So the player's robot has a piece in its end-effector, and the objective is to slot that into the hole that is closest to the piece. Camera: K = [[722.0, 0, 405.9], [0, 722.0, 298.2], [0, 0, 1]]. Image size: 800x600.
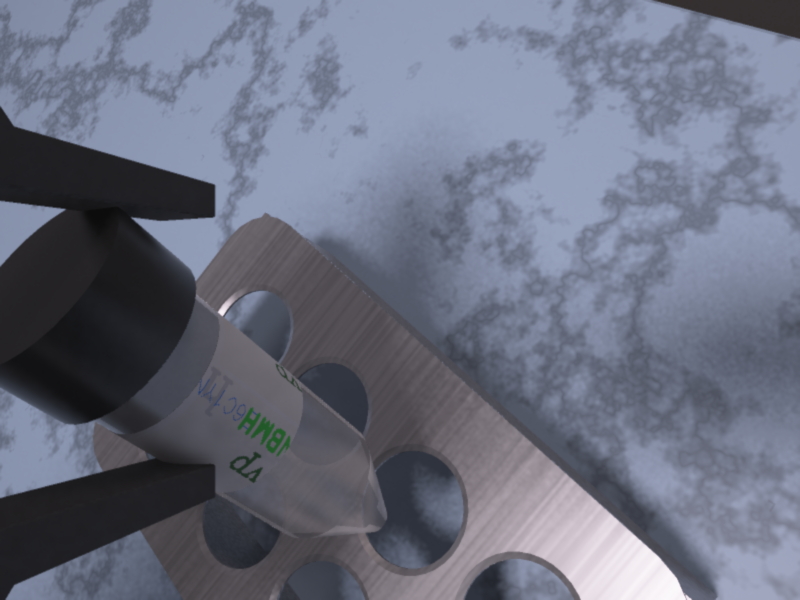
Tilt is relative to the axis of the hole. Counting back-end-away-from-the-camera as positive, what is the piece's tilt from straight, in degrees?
6 degrees

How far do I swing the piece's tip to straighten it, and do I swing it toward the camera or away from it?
6°, away from the camera

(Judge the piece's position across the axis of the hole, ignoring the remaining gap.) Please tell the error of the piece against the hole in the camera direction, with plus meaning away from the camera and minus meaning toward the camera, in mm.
+2 mm

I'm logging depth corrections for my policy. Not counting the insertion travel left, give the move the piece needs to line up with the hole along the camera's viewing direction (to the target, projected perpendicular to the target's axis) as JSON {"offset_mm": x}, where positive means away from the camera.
{"offset_mm": -2}

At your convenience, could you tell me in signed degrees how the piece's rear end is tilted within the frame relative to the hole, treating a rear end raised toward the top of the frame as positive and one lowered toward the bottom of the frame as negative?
+19°

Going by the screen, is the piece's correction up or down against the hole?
The correction is up on the screen.
